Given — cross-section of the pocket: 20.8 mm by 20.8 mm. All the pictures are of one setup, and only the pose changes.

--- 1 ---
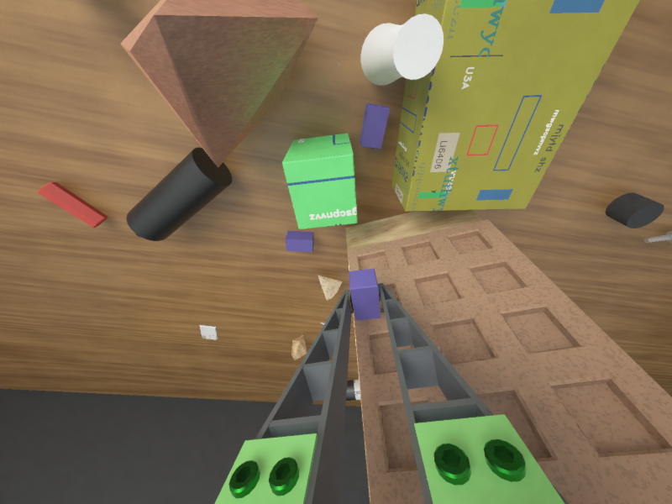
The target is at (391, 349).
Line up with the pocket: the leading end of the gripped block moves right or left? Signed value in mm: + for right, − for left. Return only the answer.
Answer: 7.4
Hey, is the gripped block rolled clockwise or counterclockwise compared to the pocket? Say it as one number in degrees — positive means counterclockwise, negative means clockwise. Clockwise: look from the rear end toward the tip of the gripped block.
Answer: -1
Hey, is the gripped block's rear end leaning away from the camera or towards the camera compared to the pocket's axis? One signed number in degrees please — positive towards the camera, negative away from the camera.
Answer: -3
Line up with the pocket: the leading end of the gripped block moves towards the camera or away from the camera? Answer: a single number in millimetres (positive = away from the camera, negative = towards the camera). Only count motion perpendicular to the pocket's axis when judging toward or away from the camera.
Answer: -26.5

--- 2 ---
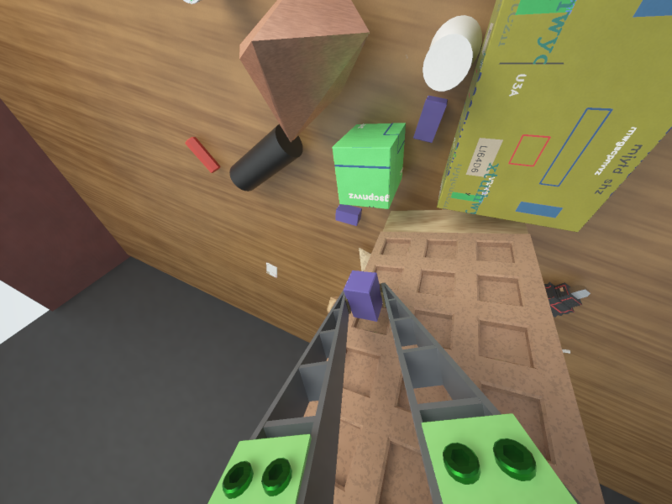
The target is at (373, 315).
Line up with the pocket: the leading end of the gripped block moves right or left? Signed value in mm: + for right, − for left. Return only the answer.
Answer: 1.6
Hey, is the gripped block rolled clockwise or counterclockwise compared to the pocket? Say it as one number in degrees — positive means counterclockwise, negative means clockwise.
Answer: 0
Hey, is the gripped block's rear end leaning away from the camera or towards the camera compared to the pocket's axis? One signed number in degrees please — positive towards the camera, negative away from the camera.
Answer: 0
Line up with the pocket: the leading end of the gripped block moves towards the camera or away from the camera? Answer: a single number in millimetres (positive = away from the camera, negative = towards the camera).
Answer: 2.1

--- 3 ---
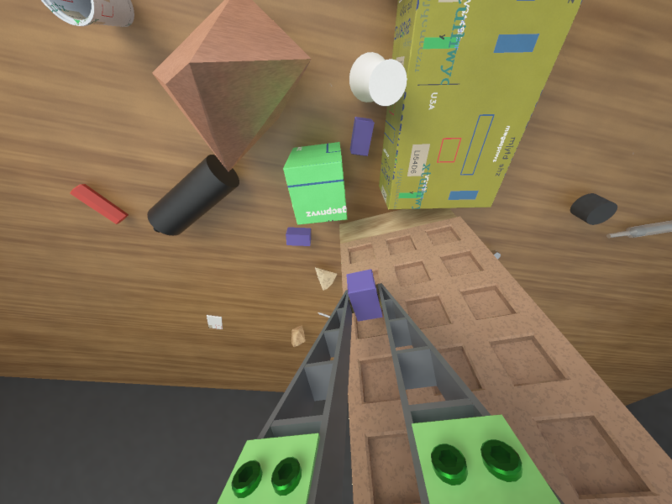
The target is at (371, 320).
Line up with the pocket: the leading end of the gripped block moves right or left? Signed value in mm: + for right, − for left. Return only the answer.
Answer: 0.0
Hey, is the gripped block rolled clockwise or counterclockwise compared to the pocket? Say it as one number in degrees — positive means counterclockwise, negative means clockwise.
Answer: 0
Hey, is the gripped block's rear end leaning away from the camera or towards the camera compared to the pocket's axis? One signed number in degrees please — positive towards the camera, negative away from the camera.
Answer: 0
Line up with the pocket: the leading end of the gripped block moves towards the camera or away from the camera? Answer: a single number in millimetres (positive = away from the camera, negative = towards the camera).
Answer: 0.0

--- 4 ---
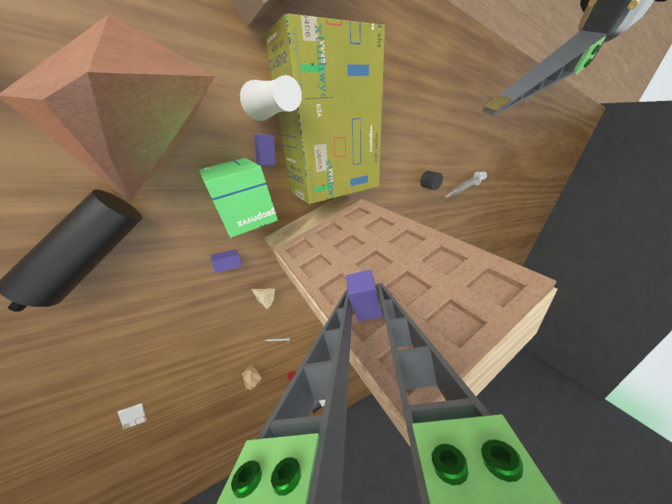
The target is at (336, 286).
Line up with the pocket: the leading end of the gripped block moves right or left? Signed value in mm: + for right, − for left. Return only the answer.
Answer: -15.0
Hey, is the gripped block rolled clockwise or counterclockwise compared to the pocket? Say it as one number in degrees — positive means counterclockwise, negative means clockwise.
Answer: -31
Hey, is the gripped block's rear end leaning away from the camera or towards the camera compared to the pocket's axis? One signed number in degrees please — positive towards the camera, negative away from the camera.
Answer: 0
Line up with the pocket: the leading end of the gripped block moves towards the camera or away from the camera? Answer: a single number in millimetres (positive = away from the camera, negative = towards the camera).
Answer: 30.6

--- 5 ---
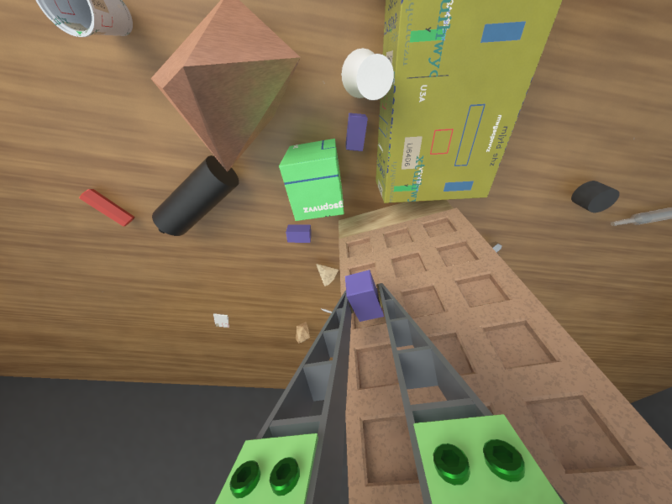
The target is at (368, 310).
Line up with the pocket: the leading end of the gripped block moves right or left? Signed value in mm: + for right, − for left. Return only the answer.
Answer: -1.4
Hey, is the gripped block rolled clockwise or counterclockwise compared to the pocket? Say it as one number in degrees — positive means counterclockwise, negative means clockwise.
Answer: 0
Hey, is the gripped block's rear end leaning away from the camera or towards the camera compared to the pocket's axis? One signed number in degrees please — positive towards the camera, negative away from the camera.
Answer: 2
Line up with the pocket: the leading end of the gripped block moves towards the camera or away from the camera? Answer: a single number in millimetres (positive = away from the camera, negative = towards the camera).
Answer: 5.8

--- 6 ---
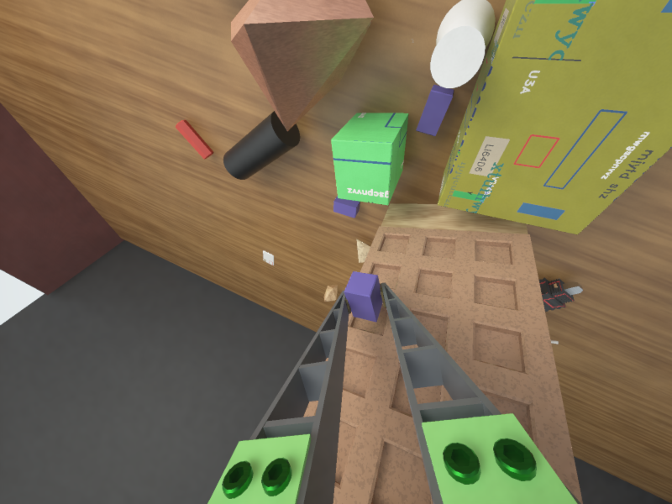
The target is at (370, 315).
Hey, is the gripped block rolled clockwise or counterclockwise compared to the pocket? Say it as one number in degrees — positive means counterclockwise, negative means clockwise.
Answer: 0
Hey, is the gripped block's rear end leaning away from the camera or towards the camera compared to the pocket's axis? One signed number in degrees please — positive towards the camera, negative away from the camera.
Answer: 0
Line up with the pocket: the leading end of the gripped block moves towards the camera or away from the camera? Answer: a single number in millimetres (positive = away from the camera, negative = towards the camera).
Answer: 1.9

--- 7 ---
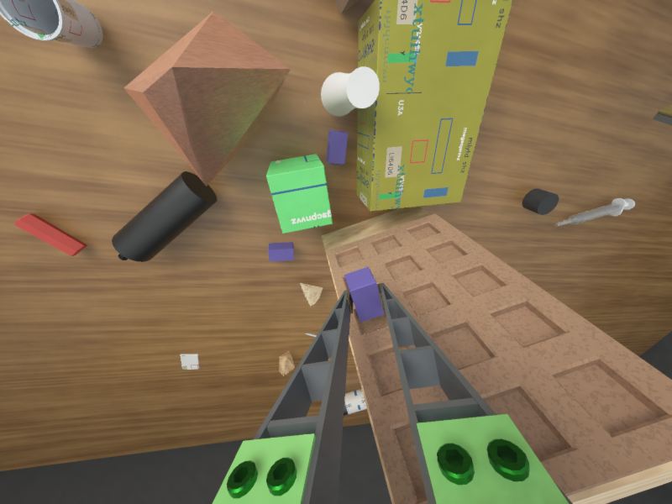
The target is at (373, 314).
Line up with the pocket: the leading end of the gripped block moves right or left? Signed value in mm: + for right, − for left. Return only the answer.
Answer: 1.8
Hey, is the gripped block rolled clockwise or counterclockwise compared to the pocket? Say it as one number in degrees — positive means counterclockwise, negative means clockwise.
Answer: 0
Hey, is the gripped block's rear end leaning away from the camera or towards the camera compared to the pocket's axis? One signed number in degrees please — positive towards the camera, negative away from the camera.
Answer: 0
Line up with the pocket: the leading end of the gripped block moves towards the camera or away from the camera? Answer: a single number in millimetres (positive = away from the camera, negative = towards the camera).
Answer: 1.3

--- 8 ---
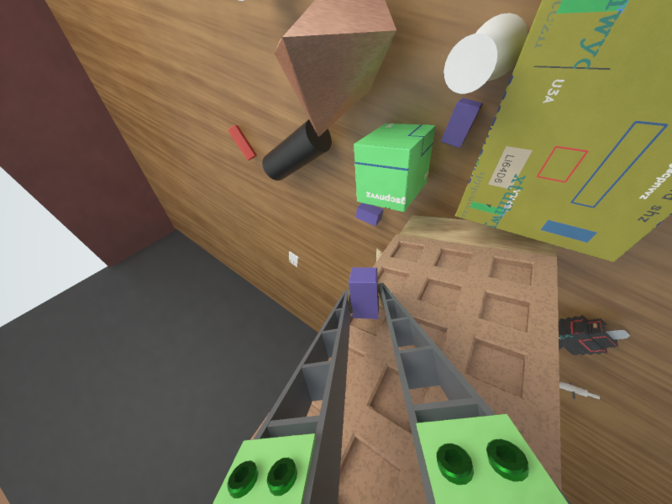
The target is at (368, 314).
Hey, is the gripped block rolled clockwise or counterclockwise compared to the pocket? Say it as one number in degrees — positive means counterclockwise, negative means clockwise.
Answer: 25
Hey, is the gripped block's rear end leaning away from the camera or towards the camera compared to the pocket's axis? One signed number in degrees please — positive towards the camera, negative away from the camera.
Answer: -7
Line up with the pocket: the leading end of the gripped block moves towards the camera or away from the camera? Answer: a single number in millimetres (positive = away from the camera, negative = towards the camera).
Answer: 4.4
